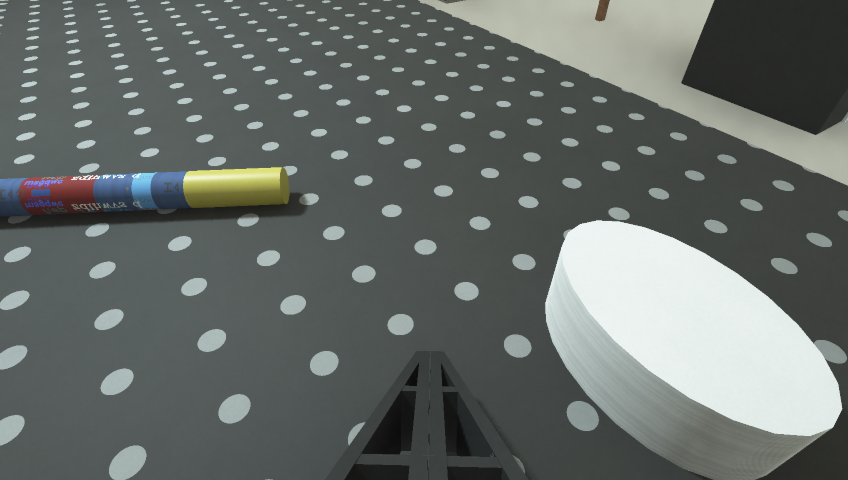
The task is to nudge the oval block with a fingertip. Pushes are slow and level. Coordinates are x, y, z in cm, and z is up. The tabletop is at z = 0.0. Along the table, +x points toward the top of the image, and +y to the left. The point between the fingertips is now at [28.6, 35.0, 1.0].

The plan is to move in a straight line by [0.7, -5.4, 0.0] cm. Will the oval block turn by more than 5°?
No.

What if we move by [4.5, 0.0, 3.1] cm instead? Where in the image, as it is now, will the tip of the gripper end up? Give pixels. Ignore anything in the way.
[429, 187]
